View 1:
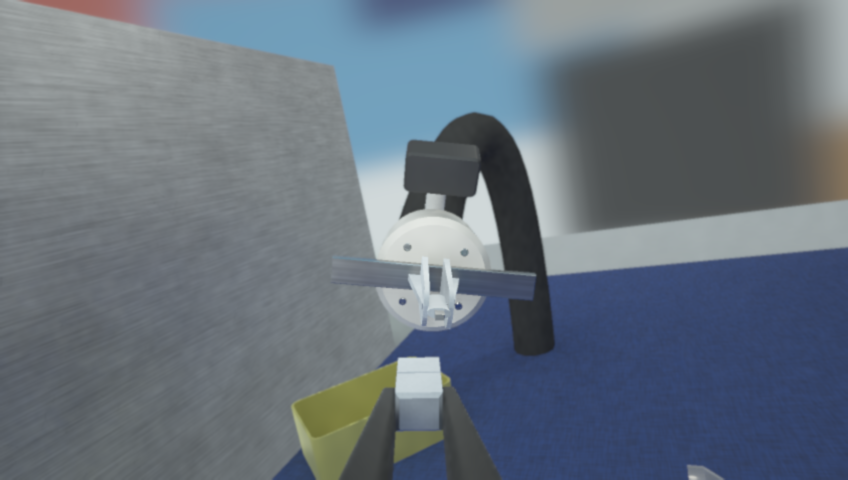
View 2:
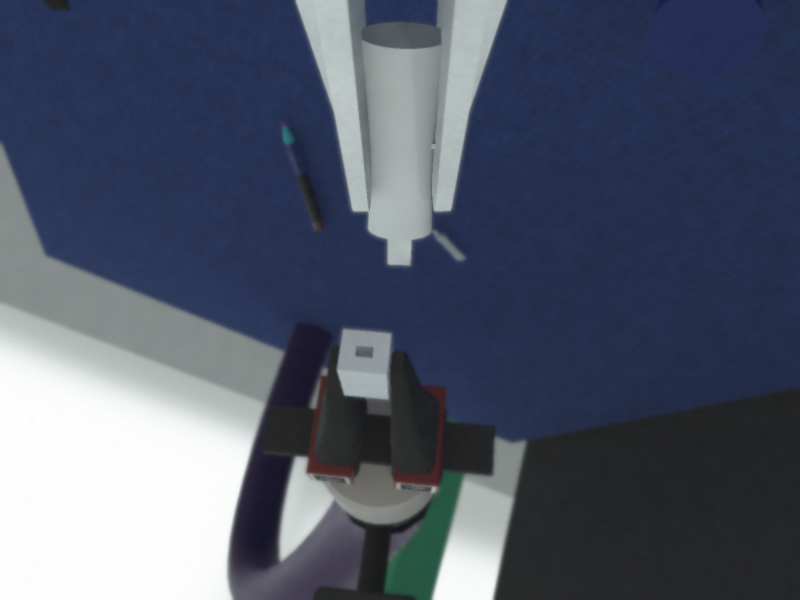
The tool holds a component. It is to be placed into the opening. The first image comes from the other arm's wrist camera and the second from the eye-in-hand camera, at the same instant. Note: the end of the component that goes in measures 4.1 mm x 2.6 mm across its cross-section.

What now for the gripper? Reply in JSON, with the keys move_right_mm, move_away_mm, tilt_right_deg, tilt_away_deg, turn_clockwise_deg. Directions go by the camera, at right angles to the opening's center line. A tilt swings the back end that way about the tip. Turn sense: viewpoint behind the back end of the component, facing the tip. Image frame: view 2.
{"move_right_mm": -8.8, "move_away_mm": 2.6, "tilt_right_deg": -2, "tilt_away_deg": -6, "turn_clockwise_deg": 4}
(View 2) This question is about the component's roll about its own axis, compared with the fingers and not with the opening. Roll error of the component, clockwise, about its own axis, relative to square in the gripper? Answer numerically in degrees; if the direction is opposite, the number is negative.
2
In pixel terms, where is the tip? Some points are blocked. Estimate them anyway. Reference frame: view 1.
(439, 317)
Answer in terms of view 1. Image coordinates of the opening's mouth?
(418, 374)
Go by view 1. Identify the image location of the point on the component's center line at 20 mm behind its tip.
(438, 308)
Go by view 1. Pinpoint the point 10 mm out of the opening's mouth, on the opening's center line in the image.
(418, 361)
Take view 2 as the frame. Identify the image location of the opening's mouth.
(364, 351)
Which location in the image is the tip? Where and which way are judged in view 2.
(399, 259)
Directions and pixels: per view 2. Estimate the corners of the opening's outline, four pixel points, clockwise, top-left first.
(356, 345), (373, 346), (372, 357), (355, 355)
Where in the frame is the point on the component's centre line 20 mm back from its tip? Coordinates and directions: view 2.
(400, 184)
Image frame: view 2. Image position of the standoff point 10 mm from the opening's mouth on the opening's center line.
(362, 337)
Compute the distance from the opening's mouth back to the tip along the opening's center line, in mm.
53.0
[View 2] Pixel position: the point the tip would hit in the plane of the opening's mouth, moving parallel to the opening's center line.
(400, 357)
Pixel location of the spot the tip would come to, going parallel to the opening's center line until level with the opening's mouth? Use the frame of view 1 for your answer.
(447, 371)
